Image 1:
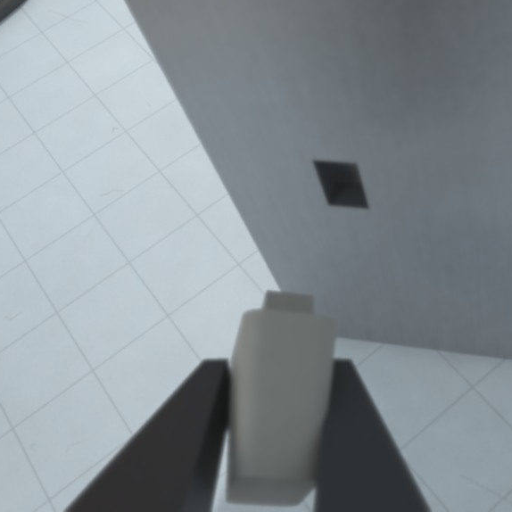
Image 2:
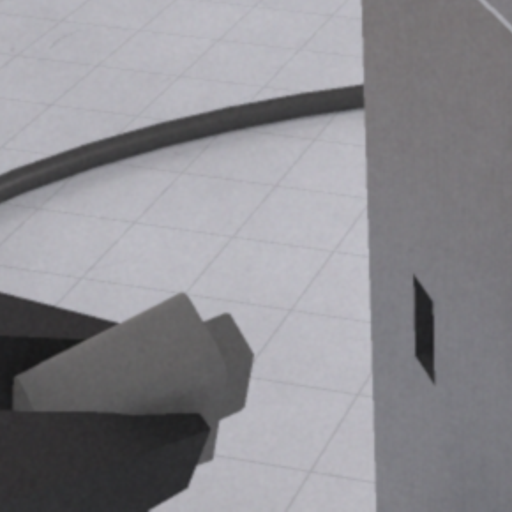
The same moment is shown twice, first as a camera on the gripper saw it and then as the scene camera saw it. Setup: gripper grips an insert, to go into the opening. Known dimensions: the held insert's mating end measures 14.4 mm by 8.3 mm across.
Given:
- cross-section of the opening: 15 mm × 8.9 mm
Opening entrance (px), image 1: (341,185)
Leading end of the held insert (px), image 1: (284,308)
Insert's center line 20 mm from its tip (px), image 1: (275,419)
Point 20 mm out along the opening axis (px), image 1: (316,272)
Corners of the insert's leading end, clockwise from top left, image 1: (267,289), (312,295), (299,326), (257,321)
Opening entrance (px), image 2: (424,329)
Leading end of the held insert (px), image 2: (237,360)
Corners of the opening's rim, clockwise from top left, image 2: (413,272), (433,302), (435,386), (414,355)
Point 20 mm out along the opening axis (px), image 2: (297,361)
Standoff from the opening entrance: 28 mm
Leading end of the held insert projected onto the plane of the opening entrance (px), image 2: (414,316)
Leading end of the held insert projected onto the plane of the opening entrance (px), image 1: (322,184)
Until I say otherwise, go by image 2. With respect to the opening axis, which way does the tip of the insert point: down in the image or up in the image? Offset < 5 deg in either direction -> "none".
Up
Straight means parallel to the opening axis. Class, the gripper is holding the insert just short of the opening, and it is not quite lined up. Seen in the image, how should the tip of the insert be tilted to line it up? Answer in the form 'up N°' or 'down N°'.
down 9°
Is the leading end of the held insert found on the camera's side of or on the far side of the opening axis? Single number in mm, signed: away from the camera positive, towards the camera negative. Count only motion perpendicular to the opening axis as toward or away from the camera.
3
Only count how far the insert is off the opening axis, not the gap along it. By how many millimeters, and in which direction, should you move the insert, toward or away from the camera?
3 mm toward the camera
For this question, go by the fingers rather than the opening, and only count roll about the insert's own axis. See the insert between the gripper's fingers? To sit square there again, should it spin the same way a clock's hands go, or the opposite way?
It should spin the opposite way to a clock's hands, by 16°.
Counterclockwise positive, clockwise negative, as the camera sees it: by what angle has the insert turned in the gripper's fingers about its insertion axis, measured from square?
-16°
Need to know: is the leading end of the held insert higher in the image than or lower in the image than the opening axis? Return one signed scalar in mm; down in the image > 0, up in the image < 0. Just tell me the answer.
-2
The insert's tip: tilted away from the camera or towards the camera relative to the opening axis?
Away
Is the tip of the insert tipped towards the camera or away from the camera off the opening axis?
Away
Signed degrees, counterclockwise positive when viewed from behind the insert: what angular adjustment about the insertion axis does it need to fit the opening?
+24
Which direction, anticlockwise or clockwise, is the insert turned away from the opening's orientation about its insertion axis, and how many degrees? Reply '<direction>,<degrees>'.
clockwise,24
